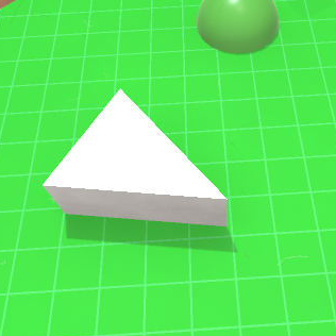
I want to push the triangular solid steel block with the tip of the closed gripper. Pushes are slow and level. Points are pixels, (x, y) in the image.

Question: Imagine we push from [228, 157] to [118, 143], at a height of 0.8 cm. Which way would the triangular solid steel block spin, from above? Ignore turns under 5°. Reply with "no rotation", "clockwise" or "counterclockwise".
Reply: counterclockwise
